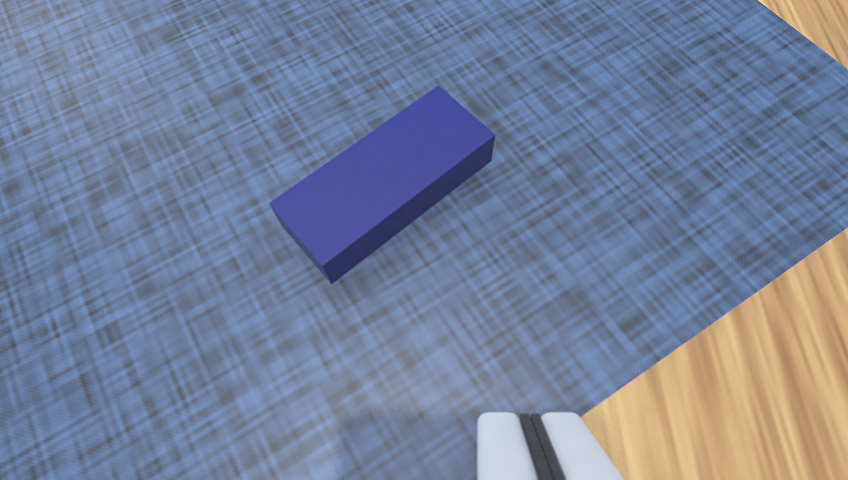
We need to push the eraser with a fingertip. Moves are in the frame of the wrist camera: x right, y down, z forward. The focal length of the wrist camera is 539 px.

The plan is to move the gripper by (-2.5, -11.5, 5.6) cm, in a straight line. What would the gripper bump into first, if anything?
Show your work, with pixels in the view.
Path of the gripper's tip: (528, 444) to (414, 11)
Height above the table: 0.7 cm to 0.7 cm
After 5.7 cm, a finger hits the eraser at (427, 188).
Answer: The eraser
